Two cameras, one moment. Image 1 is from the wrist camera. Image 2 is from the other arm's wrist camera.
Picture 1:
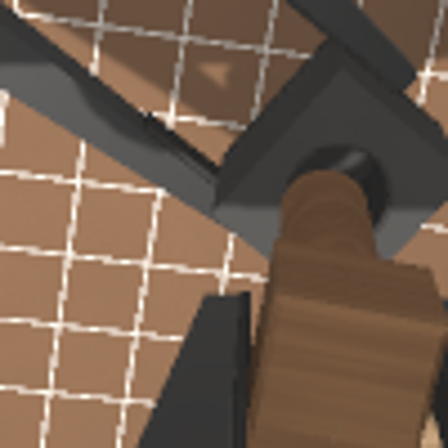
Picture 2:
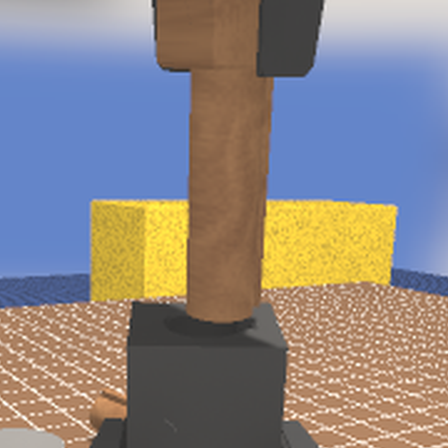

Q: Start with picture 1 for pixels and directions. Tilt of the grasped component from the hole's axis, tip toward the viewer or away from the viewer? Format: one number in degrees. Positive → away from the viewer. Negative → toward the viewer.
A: 0
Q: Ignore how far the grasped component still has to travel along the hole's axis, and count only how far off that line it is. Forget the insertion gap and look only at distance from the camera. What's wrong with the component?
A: Too far from the camera.
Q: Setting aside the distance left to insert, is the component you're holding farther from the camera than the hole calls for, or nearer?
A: Farther
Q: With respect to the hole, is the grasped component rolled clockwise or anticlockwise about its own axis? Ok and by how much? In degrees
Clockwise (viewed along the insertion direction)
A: anticlockwise, 29°
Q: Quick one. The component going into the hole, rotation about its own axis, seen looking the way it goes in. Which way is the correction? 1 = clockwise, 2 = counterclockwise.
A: 1
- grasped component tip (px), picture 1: (323,212)
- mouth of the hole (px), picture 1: (339,196)
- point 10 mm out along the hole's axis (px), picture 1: (342,213)
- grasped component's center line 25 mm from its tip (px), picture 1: (329,259)
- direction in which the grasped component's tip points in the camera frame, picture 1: [0.01, -0.27, 0.96]
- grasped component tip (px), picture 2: (219,310)
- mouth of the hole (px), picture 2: (204,322)
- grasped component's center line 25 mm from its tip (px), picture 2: (223,201)
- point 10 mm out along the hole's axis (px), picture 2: (205,281)
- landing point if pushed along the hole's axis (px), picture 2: (218,324)
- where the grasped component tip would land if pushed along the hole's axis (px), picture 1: (323,206)
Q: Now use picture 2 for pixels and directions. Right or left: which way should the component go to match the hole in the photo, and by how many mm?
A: Left, 3.4 mm
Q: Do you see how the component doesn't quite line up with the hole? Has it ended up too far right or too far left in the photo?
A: It's ended up too far right.
